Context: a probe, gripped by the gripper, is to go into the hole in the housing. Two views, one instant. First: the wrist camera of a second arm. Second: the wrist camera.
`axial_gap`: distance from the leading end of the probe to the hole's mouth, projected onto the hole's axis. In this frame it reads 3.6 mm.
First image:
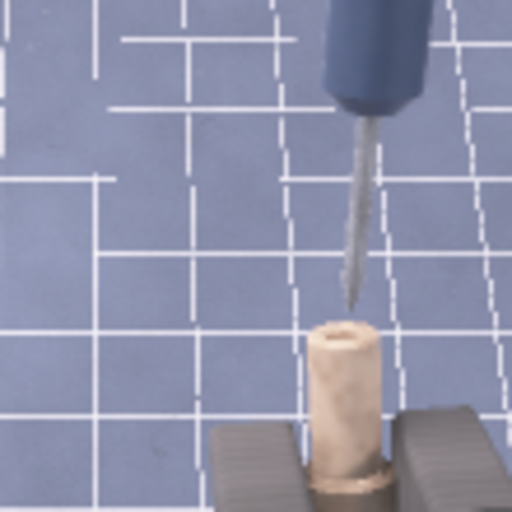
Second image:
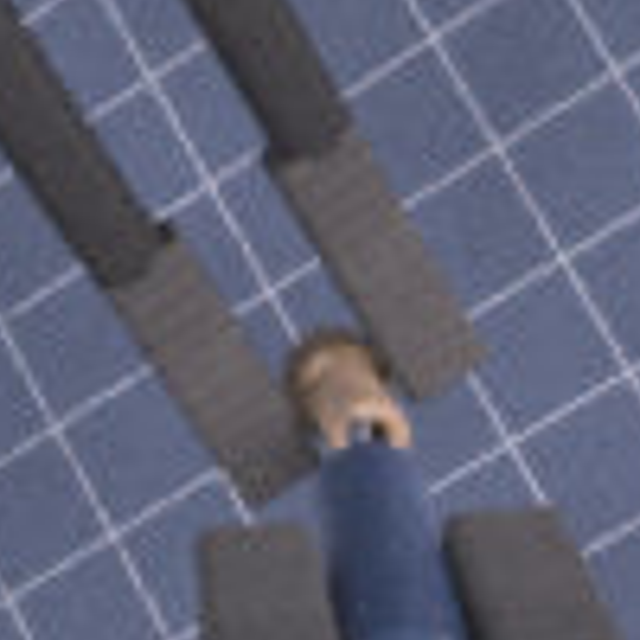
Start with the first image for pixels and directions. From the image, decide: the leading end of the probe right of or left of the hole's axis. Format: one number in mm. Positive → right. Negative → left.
0.7
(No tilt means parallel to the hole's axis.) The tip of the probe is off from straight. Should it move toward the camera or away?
toward
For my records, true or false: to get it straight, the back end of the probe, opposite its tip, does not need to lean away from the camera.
False
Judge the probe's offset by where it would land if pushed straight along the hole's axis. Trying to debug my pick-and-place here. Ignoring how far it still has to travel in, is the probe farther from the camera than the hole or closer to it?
Closer
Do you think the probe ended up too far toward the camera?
Yes
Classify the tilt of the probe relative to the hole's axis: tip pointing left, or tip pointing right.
left
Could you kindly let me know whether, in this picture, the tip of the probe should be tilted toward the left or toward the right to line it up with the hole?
The tip should be tilted toward the right.
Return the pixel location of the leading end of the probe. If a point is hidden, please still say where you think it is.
[350, 312]
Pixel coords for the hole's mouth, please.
[343, 333]
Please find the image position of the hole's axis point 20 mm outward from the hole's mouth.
[338, 135]
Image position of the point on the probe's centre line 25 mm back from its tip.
[375, 53]
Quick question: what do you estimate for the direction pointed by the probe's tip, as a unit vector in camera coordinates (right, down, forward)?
[-0.04, 0.86, 0.50]
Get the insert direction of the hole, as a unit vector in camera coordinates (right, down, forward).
[0.07, 0.88, 0.46]
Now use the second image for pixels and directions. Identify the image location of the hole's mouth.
[371, 439]
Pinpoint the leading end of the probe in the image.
[354, 415]
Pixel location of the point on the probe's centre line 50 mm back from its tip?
[393, 620]
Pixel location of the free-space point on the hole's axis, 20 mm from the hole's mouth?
[414, 506]
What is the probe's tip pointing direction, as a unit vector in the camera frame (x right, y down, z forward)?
[0.04, -0.45, 0.89]
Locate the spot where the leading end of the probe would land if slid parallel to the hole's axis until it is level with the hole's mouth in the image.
[347, 404]
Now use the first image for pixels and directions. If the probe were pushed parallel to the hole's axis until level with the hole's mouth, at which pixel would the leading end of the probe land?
[350, 347]
